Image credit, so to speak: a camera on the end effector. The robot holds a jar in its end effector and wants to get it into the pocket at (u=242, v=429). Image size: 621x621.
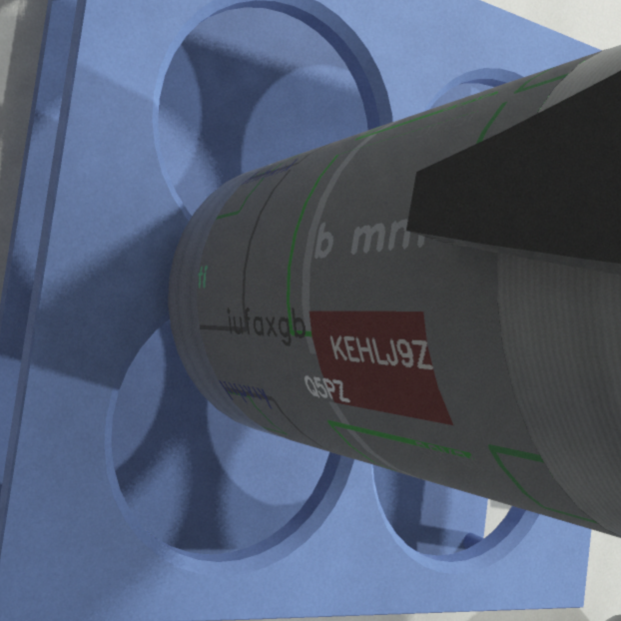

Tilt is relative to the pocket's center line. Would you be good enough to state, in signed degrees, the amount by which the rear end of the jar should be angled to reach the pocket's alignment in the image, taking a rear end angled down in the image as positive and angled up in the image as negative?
+3°
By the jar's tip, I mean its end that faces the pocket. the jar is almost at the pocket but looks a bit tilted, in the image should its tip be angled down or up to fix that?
its tip should be angled up.
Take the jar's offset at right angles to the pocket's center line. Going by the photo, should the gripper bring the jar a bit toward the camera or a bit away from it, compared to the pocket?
A bit toward the camera, 1.0 mm.
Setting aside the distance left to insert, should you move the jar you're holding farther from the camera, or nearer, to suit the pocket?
Nearer
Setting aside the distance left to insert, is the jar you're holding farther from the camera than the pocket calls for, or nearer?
Farther
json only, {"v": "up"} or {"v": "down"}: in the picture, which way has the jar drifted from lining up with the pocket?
{"v": "up"}
